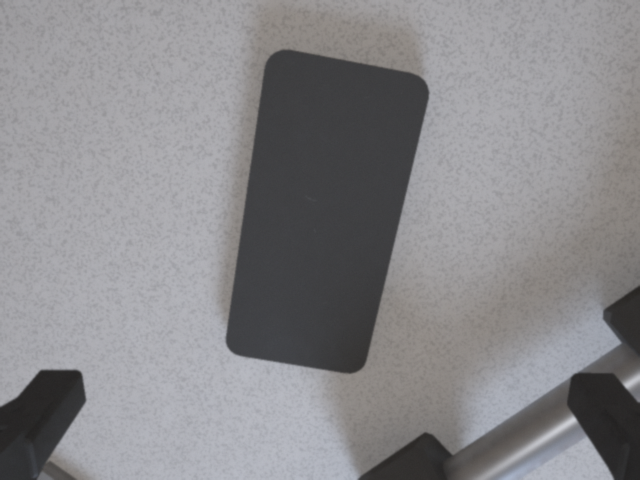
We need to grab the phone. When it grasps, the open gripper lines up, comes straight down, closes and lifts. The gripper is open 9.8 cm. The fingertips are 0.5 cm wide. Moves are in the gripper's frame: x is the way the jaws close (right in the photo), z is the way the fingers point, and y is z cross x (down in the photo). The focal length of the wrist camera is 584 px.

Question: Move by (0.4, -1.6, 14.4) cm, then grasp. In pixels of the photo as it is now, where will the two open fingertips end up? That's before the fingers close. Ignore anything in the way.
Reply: (220, 162) and (449, 162)

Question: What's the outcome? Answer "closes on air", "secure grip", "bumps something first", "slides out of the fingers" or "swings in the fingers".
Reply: secure grip
